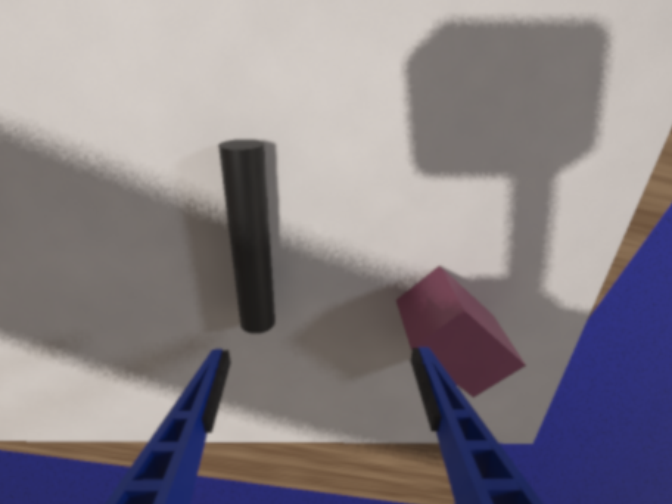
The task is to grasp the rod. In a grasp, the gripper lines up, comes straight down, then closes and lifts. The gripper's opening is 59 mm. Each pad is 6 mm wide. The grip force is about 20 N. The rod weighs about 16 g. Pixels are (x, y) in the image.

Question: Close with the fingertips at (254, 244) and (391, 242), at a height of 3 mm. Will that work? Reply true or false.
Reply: false
